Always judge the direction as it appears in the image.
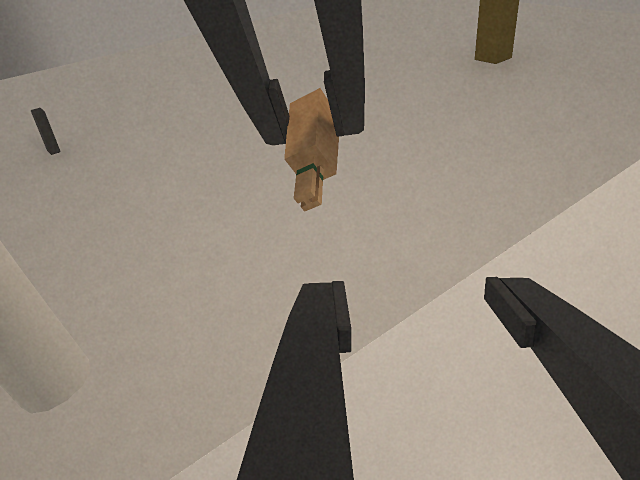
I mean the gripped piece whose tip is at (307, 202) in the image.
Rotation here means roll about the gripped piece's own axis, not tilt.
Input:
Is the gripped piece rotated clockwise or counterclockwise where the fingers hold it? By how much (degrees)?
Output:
19° counterclockwise

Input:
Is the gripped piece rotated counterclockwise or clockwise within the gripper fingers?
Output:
Counterclockwise
